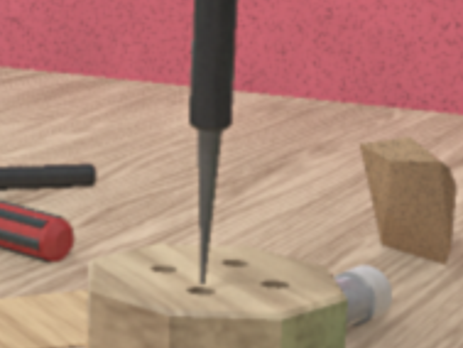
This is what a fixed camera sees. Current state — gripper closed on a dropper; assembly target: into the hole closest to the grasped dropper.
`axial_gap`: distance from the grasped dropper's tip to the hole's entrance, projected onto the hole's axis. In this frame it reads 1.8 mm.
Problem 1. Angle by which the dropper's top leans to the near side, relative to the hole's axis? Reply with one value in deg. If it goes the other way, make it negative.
0

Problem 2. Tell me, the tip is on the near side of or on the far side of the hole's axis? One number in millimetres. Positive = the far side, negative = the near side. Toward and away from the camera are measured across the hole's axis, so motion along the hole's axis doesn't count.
+0.1

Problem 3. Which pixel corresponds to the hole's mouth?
(201, 291)

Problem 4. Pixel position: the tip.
(202, 283)

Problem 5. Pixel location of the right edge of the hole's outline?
(215, 291)

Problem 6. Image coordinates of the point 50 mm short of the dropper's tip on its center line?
(212, 80)

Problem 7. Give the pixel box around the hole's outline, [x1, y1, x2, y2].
[186, 286, 215, 295]

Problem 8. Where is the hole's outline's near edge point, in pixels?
(200, 295)

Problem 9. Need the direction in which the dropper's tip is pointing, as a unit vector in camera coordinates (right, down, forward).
[-0.03, 0.99, 0.13]

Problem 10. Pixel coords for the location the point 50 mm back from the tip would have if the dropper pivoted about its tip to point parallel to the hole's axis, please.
(209, 80)

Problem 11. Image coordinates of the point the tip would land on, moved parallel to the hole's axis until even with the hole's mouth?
(202, 290)
